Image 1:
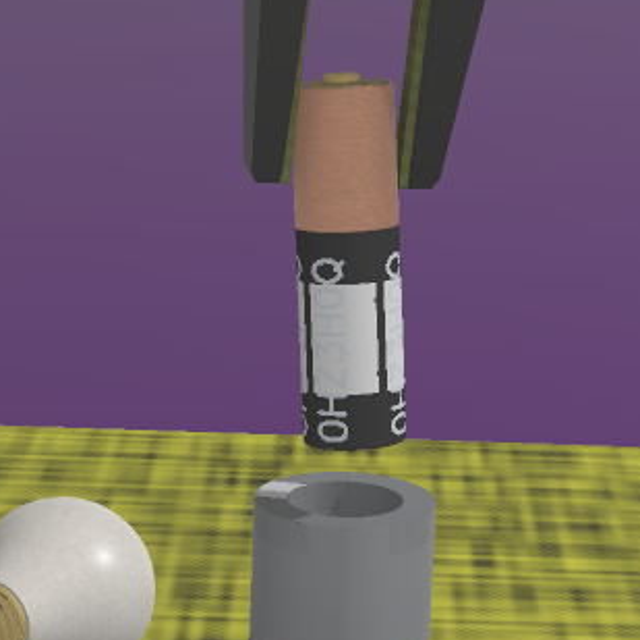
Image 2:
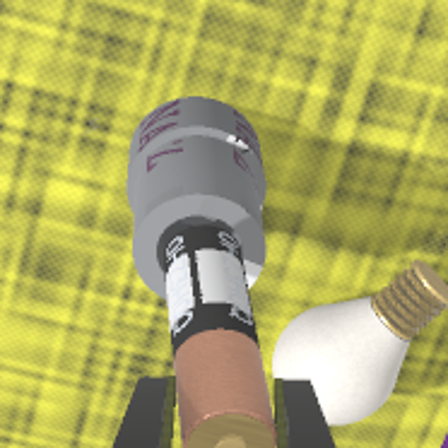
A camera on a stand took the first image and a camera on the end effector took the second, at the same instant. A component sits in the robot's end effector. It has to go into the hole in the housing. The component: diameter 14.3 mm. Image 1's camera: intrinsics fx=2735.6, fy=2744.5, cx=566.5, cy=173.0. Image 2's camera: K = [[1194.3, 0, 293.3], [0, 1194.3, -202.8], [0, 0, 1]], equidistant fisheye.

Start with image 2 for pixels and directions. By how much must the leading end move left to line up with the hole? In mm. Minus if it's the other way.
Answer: 1
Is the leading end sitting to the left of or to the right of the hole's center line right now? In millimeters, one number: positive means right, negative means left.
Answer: 1
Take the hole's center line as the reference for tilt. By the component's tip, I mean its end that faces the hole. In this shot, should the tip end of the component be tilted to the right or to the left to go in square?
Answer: It should be tilted to the right.
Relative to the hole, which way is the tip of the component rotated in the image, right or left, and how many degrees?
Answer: Left, 3 degrees
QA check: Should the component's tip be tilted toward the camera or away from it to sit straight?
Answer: The tip should be tilted 6° away from the camera.
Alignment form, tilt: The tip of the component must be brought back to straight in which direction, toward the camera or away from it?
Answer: The tip must be brought back 6° away from the camera.
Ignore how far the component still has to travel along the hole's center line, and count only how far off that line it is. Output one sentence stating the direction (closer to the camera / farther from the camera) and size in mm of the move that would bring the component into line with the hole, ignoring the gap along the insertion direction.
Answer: Move it 5 mm farther from the camera.
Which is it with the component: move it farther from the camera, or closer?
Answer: Move it farther from the camera, 5 mm.
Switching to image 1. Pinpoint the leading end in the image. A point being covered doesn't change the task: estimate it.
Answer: (355, 441)
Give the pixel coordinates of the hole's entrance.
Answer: (345, 498)
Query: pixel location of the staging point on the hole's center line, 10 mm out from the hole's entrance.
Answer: (348, 430)
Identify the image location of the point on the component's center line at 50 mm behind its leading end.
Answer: (341, 82)
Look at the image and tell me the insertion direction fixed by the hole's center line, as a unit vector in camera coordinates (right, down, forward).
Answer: [-0.06, 0.98, 0.19]
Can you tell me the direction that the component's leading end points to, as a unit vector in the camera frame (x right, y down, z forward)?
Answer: [0.03, 0.99, 0.11]
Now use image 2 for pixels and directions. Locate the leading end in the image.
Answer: (202, 255)
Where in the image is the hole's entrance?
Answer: (199, 252)
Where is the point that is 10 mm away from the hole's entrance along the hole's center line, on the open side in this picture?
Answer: (200, 278)
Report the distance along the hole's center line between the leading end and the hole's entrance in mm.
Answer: 10 mm
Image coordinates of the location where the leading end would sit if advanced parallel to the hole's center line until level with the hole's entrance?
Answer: (201, 229)
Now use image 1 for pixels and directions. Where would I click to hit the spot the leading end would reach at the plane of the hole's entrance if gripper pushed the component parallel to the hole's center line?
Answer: (352, 510)
